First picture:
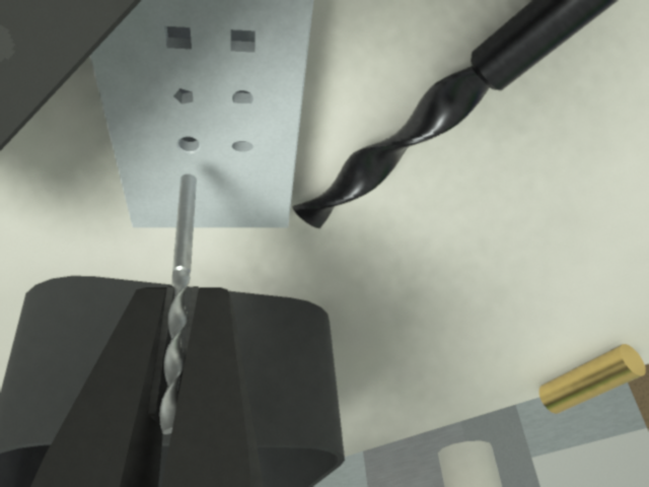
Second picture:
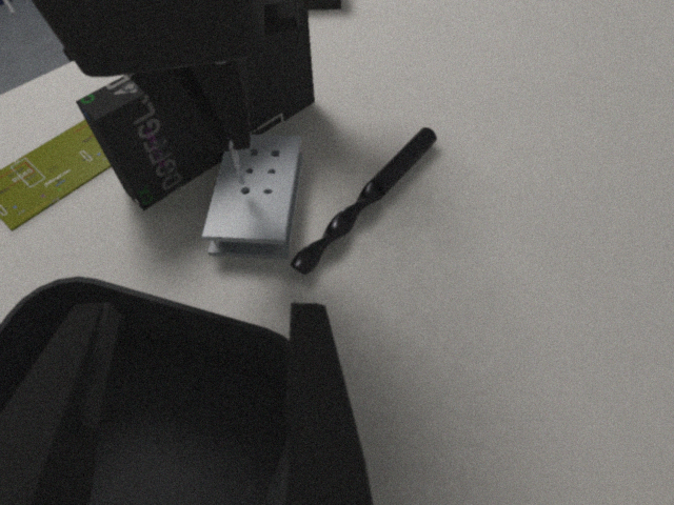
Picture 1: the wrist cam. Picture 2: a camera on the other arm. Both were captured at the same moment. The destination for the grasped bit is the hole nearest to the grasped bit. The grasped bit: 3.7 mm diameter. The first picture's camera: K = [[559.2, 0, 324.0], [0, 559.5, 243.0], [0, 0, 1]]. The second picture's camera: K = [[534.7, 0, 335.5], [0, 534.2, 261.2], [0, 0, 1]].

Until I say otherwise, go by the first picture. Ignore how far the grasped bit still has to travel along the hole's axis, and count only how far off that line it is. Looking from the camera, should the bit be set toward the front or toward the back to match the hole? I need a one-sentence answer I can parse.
It should be set toward the front.
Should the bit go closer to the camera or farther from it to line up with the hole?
Closer
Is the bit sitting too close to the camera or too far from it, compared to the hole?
Too far
